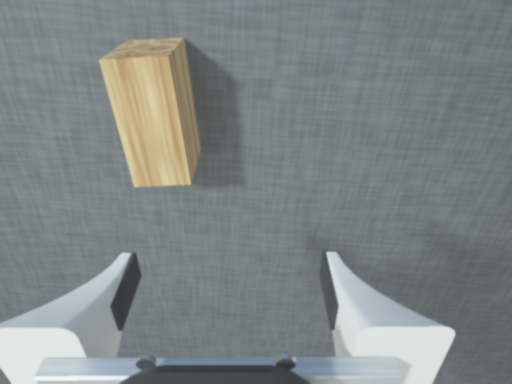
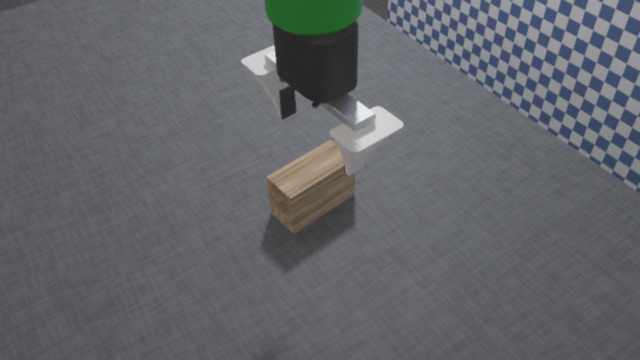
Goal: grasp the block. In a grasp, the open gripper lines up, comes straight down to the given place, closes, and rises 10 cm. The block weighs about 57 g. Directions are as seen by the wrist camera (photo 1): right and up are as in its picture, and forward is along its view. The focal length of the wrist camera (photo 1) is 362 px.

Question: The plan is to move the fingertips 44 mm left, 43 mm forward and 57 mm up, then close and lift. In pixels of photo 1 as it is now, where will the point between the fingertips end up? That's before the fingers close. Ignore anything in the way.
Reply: (147, 131)

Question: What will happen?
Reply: The fingers miss it, and close on air.

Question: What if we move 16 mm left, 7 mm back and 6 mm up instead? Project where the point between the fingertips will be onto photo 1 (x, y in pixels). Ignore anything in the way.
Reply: (182, 251)

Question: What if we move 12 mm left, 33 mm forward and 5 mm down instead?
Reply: (208, 259)

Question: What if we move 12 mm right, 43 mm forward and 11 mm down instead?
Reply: (259, 267)

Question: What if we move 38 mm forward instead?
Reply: (235, 247)
